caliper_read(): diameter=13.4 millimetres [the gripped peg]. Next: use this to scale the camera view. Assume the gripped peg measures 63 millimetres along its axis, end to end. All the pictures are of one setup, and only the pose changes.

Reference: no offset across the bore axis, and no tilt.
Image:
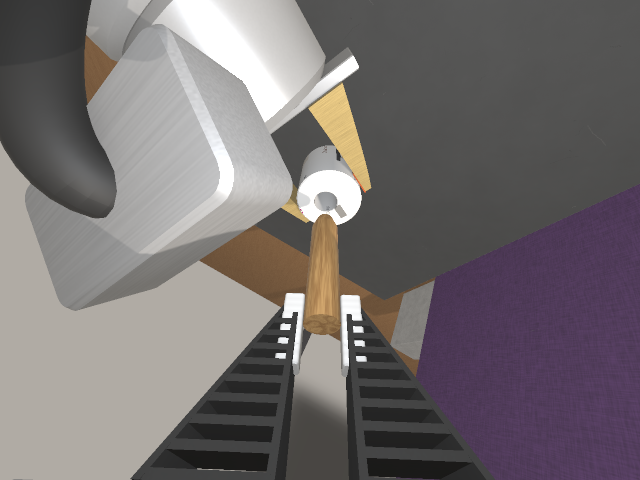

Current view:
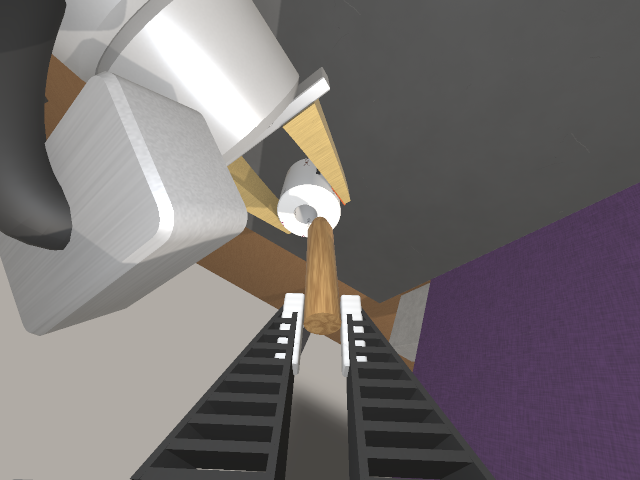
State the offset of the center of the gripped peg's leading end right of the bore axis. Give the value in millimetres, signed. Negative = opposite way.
8.8
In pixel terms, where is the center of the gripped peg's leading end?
x=320, y=223
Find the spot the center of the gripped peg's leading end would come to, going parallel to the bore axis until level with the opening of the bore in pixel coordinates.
x=320, y=207
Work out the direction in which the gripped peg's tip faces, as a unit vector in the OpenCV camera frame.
[-0.02, -0.60, 0.80]

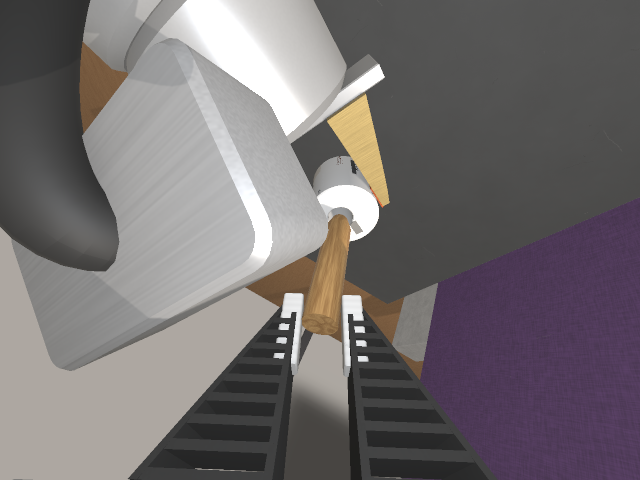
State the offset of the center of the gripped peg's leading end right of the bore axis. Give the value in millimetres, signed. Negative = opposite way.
-0.5
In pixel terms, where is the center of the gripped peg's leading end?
x=339, y=220
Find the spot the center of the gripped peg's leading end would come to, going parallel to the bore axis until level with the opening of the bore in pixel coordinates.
x=339, y=215
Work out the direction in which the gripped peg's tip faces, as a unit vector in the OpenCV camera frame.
[0.17, -0.62, 0.76]

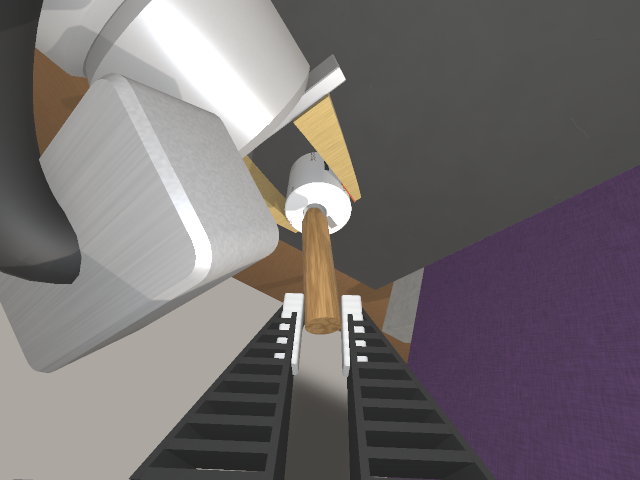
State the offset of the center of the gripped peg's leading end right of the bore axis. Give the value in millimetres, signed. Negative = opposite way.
-0.4
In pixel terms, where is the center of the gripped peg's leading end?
x=313, y=213
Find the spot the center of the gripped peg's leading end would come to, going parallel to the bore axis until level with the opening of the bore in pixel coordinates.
x=313, y=202
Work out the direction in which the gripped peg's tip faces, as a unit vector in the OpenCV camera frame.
[-0.07, -0.69, 0.72]

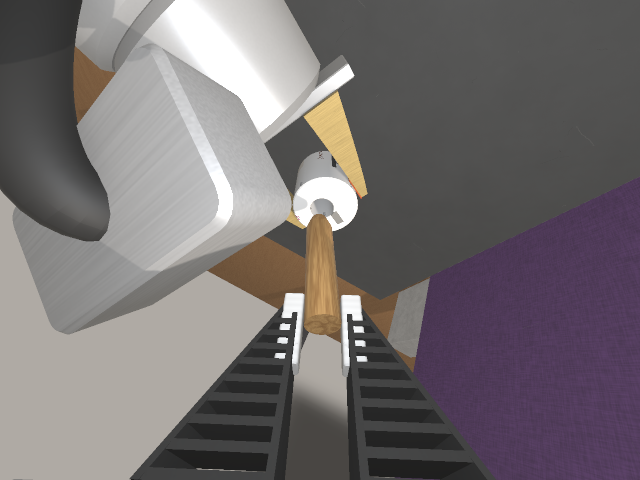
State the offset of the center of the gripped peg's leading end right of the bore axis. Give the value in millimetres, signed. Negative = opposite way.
-1.7
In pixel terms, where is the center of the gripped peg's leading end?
x=318, y=220
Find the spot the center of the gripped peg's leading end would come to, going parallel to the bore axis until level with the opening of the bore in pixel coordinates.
x=319, y=205
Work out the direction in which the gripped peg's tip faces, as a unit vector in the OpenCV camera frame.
[-0.03, -0.63, 0.78]

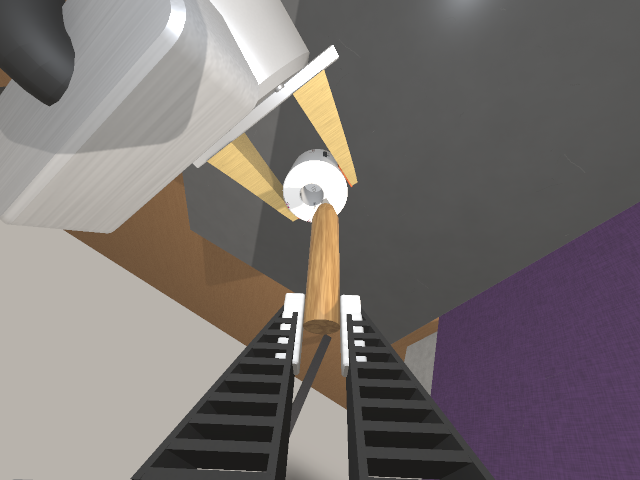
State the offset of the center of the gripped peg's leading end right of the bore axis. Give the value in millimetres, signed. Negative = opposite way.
8.6
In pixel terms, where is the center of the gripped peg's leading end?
x=325, y=209
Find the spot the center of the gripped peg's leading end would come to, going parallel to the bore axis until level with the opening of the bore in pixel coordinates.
x=326, y=196
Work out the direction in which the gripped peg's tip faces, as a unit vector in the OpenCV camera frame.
[0.04, -0.73, 0.68]

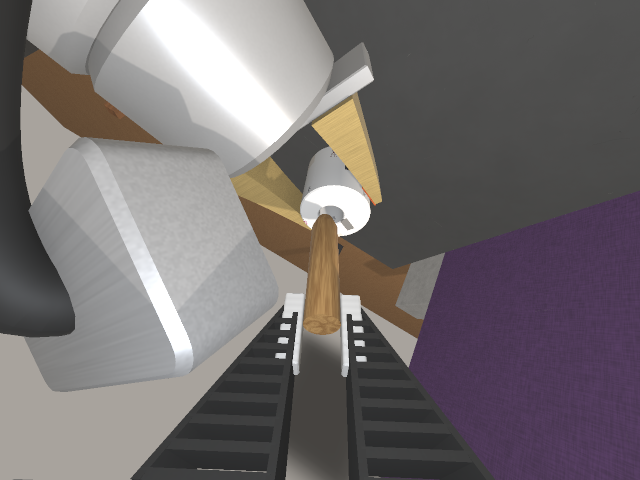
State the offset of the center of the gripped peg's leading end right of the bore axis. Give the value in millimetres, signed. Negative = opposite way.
-3.1
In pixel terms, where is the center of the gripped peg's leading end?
x=325, y=220
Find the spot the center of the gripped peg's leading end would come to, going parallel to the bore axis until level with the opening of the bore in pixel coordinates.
x=325, y=214
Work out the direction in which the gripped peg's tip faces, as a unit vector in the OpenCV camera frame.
[0.03, -0.63, 0.78]

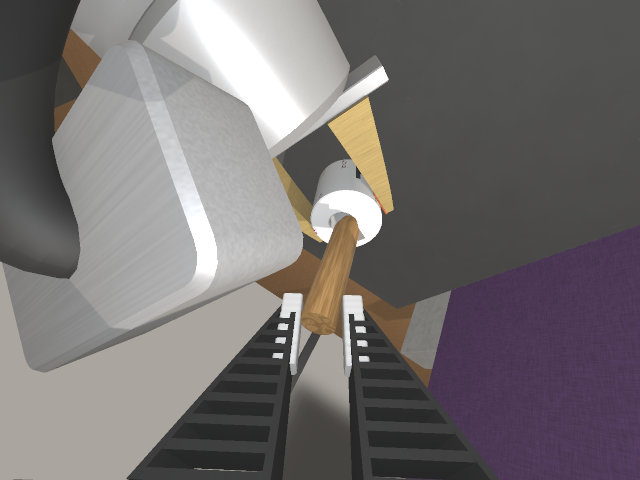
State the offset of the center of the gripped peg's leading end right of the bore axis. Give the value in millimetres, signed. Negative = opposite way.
4.0
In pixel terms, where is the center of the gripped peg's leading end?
x=349, y=221
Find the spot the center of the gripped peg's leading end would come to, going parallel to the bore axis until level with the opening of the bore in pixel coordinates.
x=349, y=220
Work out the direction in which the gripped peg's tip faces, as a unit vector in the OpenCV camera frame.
[0.27, -0.61, 0.75]
